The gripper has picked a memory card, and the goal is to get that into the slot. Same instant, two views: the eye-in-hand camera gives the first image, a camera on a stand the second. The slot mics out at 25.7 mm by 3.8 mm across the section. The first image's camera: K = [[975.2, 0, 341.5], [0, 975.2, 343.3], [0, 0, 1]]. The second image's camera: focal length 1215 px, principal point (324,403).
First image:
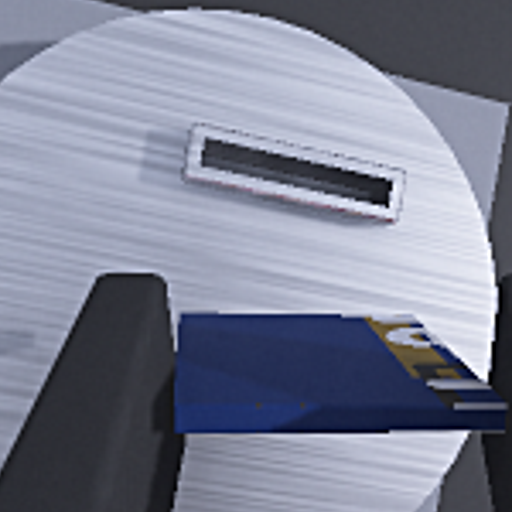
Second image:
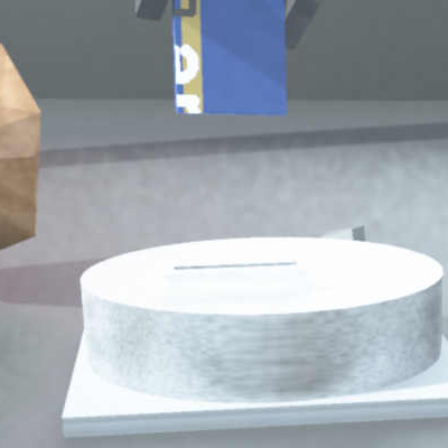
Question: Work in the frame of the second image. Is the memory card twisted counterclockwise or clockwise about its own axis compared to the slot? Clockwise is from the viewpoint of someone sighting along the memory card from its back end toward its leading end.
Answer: Counterclockwise
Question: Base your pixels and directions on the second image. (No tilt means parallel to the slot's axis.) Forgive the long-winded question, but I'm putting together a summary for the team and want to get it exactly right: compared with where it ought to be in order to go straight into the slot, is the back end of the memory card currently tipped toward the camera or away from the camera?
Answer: Away
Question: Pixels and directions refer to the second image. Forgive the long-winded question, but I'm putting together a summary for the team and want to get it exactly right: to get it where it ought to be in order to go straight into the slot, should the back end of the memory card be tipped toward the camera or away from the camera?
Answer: Toward
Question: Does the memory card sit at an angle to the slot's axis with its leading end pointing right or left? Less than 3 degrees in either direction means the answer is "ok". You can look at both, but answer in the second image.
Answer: ok
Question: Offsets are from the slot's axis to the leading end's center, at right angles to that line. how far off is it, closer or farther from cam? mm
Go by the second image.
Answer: farther, 20.6 mm
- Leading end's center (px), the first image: (297,323)
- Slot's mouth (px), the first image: (298,173)
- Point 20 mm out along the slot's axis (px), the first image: (329,145)
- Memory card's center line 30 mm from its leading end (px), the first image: (341,411)
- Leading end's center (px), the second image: (231,114)
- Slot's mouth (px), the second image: (235,265)
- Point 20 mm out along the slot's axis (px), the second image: (232,168)
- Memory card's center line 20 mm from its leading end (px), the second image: (229,19)
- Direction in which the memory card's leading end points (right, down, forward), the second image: [0.02, 1.00, 0.09]
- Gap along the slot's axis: 28.8 mm
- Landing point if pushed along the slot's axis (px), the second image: (236,246)
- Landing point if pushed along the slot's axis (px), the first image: (260,324)
